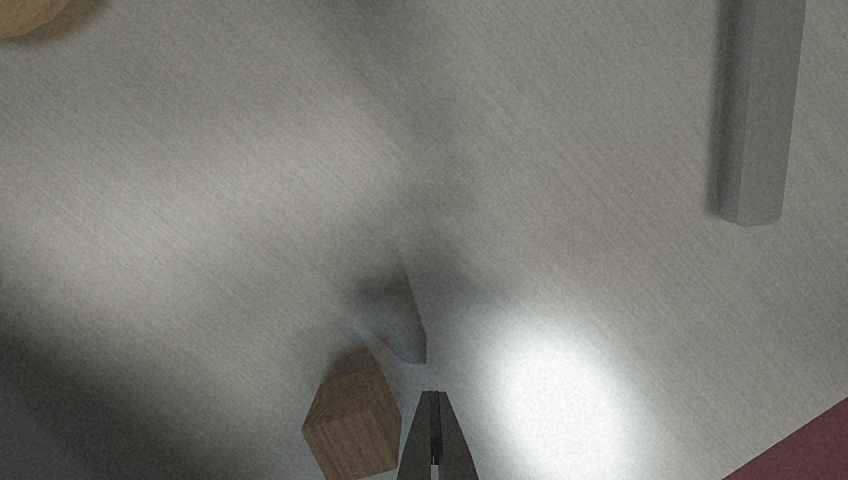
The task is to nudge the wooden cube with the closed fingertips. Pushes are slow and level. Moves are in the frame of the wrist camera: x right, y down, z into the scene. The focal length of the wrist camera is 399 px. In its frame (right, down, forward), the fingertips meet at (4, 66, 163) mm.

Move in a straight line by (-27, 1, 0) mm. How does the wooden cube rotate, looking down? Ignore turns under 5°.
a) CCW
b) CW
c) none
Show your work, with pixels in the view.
The push goes from (433, 402) to (366, 403).
In the view, it goes mostly left.
The center of mass is at (356, 423).
The push's line passes above the center of mass.
Pushing left, above the center of mass, turns it counterclockwise.
Answer: a
